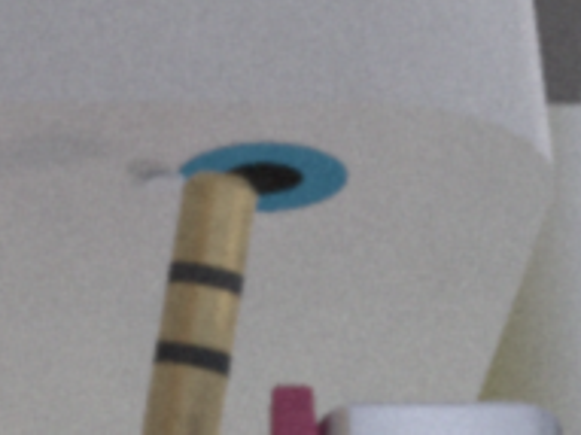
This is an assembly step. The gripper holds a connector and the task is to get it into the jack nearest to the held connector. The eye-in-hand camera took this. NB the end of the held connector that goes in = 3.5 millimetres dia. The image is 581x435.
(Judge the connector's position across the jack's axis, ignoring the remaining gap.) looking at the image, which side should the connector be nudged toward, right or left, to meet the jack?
right
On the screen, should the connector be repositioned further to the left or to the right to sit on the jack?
It should be repositioned further to the right.
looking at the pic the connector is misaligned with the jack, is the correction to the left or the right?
to the right
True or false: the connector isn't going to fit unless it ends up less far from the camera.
False
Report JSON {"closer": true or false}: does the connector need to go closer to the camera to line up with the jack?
{"closer": false}
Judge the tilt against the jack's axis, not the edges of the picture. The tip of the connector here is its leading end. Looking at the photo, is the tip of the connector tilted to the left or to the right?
To the right.
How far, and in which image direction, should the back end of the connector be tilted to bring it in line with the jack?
11° to the right
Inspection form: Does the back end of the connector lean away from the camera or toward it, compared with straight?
The back end leans 12° away from the camera.
